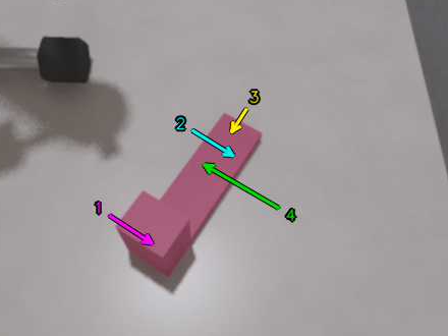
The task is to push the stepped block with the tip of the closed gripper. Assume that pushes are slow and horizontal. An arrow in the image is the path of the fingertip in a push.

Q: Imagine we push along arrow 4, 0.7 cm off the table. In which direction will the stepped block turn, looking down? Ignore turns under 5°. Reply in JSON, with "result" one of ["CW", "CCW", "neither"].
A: {"result": "CCW"}
